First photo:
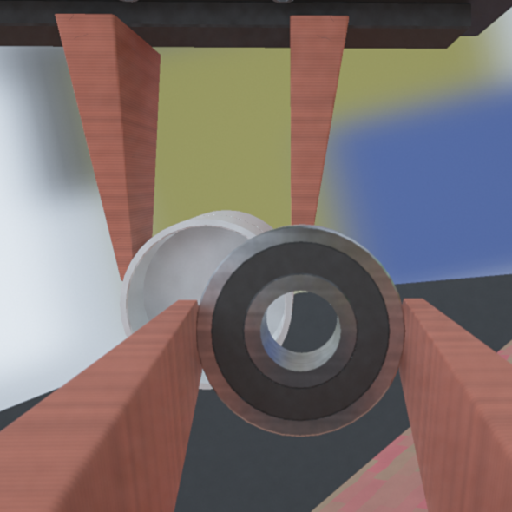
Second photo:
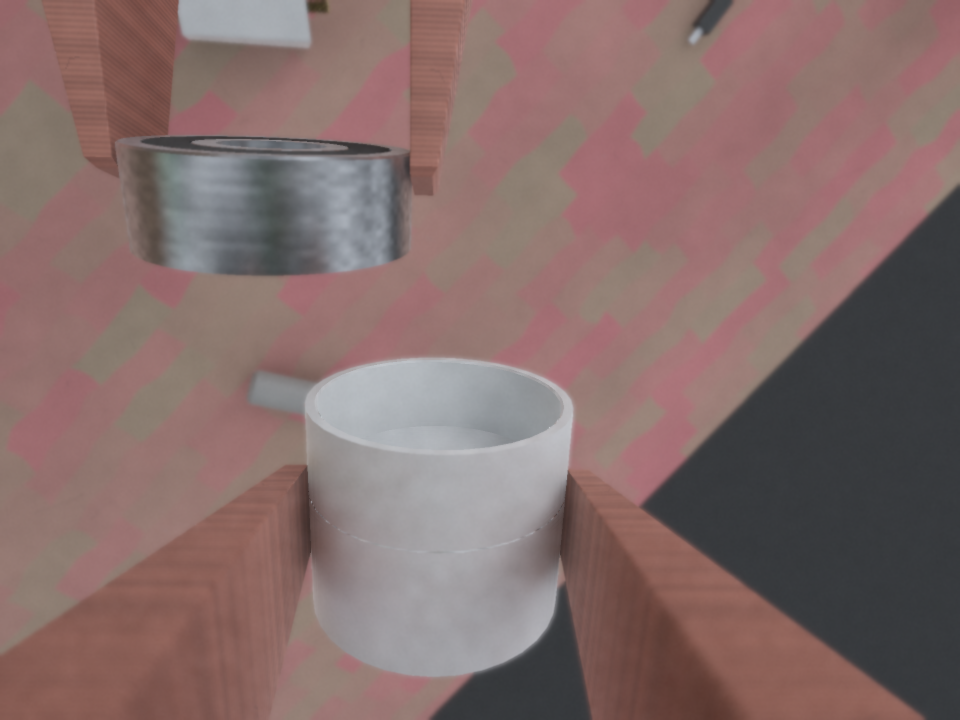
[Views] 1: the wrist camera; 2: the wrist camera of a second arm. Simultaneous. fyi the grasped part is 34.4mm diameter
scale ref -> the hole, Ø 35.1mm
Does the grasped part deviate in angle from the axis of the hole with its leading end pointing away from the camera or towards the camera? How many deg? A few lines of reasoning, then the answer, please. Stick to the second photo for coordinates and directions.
If it were straight, the grasped part would be seen about 82° from end-on
It's seen about 78° from end-on
Its tail end leans 82 - 78 = 4° towards the camera, so its leading end points away from the camera
Answer: Away, 4°
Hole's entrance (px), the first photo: (206, 304)
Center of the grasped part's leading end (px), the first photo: (302, 317)
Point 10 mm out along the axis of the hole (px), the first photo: (197, 315)
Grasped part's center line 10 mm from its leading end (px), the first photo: (300, 328)
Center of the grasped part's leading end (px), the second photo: (278, 243)
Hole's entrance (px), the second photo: (440, 396)
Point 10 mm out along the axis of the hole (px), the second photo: (442, 330)
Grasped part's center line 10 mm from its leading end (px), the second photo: (273, 162)
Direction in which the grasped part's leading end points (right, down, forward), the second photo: [-0.05, 0.93, 0.37]
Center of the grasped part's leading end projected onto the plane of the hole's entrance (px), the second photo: (286, 400)
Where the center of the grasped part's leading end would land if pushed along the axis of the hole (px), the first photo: (302, 293)
